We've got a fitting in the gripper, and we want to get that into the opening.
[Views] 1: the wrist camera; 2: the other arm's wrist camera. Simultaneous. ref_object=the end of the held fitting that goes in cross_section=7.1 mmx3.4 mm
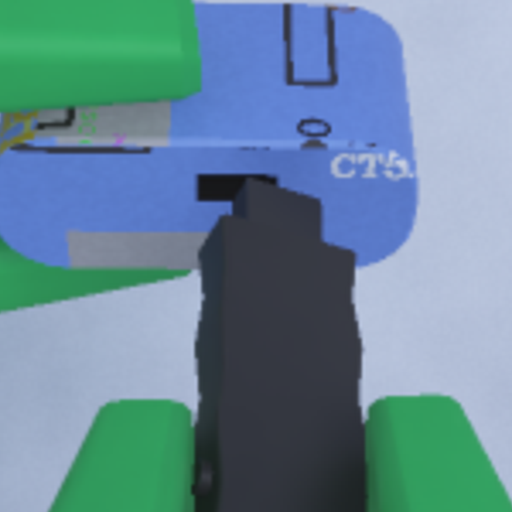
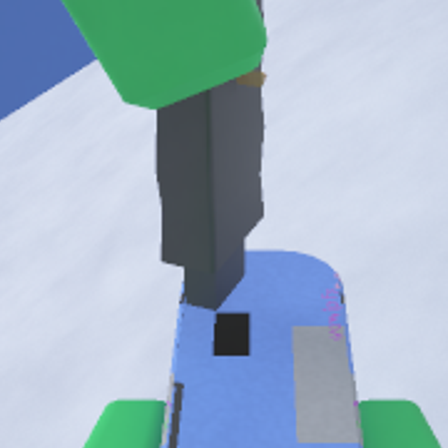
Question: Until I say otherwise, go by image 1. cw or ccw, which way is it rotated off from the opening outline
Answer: cw
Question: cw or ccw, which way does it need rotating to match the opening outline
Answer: ccw
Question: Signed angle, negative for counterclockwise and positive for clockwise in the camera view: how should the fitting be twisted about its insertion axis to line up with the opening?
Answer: -23°
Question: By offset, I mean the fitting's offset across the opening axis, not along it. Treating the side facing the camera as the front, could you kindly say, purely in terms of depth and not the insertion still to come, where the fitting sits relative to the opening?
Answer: In front of it
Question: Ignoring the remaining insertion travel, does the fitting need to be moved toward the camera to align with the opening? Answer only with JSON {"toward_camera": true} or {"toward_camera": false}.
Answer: {"toward_camera": false}
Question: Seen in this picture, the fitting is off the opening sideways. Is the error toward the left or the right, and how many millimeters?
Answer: Toward the right, 3.5 mm
